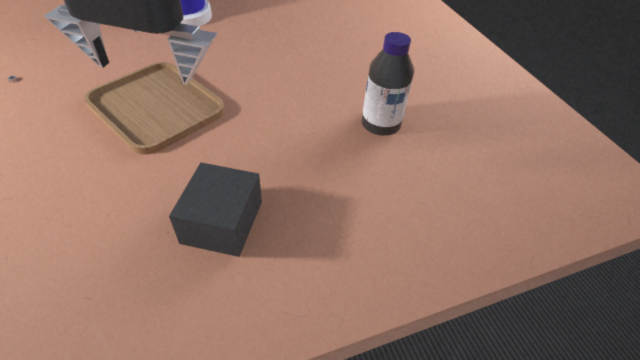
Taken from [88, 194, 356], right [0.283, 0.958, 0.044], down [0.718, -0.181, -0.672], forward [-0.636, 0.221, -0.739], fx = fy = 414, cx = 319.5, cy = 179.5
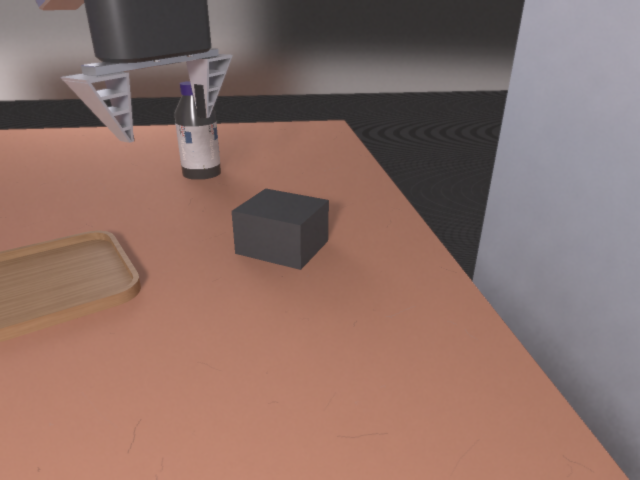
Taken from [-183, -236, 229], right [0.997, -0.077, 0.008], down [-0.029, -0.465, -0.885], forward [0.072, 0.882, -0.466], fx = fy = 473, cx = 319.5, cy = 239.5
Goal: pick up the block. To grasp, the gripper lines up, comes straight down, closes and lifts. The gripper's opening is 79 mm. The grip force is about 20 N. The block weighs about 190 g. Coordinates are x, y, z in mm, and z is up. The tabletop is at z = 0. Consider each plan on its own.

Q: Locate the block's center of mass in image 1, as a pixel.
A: [219, 208]

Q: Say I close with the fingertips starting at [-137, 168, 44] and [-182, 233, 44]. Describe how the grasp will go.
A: It slips out as the fingers close.

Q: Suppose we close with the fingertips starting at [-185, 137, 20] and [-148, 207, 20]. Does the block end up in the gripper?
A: Yes.

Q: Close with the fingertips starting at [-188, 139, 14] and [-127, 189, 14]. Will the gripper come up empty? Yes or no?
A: Yes
